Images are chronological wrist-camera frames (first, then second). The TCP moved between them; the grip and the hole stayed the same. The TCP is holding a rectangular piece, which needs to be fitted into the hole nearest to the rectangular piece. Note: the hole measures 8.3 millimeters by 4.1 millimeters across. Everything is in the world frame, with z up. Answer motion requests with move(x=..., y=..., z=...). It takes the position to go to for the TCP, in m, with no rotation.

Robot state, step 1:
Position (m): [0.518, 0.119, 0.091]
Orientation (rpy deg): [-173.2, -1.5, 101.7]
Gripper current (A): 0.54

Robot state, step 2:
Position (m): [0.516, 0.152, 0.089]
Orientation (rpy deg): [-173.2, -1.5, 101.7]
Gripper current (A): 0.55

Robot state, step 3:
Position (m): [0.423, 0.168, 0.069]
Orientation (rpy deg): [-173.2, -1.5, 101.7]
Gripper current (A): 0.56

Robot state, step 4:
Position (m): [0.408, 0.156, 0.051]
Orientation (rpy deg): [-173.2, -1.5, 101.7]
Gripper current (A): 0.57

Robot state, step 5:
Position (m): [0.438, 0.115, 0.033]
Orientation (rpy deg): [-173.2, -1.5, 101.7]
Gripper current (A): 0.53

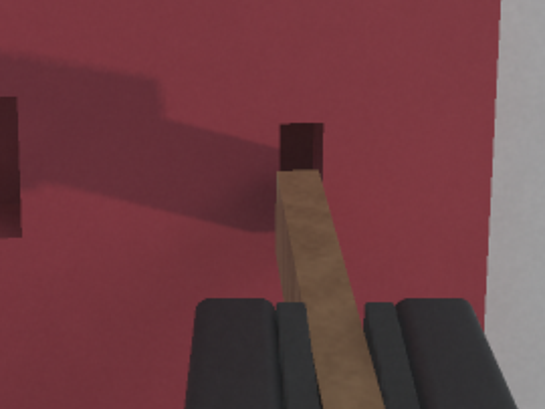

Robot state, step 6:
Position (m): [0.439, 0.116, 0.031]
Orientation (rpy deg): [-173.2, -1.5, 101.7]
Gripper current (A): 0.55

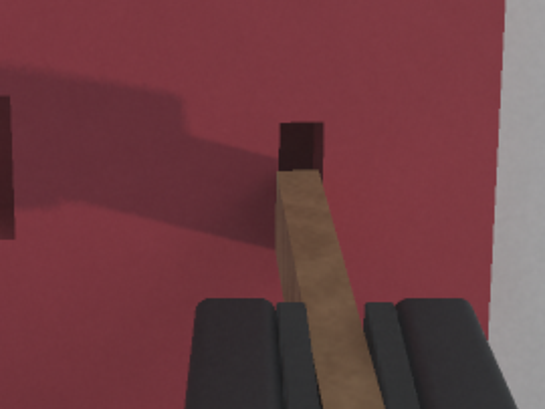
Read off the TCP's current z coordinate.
0.031 m
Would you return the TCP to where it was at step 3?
move(x=0.423, y=0.168, z=0.069)
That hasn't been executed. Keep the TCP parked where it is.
move(x=0.439, y=0.116, z=0.031)
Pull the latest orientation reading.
[-173.2, -1.5, 101.7]
